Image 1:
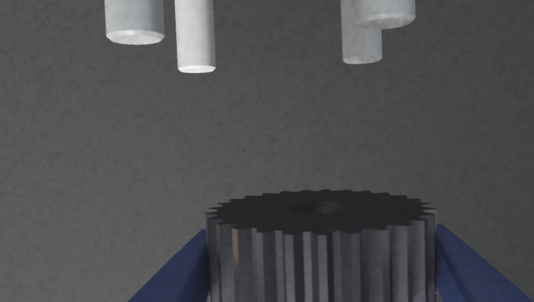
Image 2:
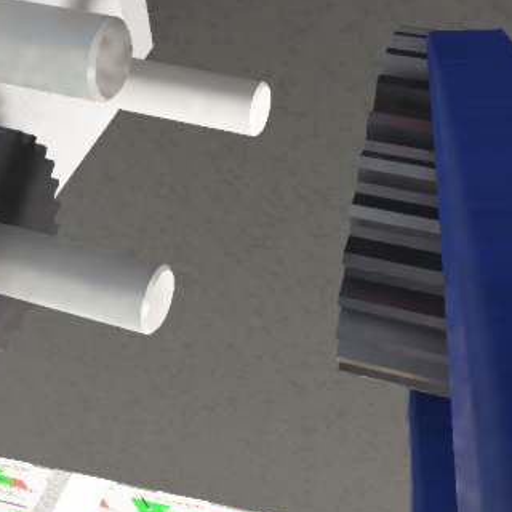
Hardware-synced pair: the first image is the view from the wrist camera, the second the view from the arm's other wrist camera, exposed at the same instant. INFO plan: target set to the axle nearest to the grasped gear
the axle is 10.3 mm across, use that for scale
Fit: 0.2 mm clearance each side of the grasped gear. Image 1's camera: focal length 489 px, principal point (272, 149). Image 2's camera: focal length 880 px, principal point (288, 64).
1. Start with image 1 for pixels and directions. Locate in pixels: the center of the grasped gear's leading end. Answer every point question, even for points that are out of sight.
(318, 207)
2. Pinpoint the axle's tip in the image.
(384, 24)
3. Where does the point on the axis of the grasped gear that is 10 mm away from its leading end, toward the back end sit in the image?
(319, 262)
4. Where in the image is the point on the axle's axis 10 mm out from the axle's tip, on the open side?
(386, 81)
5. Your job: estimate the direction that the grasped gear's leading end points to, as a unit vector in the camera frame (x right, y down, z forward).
[-0.03, -1.00, -0.07]
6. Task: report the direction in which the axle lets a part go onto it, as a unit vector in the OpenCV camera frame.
[-0.04, -1.00, -0.03]
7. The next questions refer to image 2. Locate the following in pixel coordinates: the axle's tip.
(114, 60)
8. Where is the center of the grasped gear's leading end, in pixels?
(375, 195)
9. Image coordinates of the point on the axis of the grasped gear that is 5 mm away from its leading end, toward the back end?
(418, 203)
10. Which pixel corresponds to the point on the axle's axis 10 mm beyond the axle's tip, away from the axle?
(193, 75)
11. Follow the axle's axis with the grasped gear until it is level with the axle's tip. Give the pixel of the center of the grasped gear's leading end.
(129, 142)
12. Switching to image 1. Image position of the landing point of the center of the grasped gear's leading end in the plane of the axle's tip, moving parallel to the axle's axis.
(310, 28)
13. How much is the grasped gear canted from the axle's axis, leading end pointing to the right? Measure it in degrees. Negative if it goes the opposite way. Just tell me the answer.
0.9
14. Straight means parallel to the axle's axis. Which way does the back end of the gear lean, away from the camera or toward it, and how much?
Away from the camera, 2.5 degrees.
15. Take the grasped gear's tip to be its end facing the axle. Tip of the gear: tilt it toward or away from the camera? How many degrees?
Away, 2.5°
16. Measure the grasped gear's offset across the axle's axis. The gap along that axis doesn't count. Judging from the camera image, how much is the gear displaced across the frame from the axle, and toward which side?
13 mm toward the left
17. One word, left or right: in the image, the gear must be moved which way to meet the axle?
right
